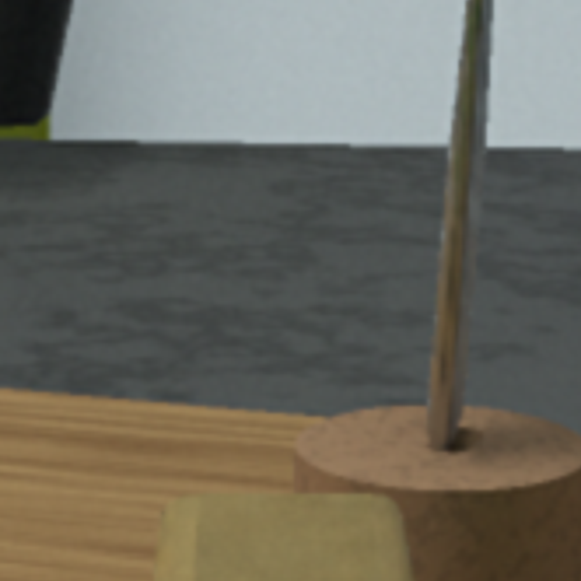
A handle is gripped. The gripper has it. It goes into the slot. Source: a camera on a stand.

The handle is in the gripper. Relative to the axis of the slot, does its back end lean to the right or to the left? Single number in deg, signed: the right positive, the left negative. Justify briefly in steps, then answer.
Leading end at (442, 444)
50 mm back along its center line: (469, 127)
If it were straight, that would be at (454, 121)
The difference has a component of 15.1 px to the right
At about 6.77 px/mm, that's 15.1 / 6.77 = 2.2 mm
Its back end leans asin(2.2 / 50) = 3° that way, so its leading end points to the left
=> 3
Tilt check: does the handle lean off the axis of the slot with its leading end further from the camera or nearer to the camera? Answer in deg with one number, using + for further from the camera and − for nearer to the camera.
5
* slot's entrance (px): (456, 439)
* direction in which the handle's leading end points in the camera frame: [-0.10, 0.96, 0.24]
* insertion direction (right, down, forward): [-0.05, 0.98, 0.17]
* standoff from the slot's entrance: 0.4 mm
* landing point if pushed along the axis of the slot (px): (442, 447)
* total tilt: 5°
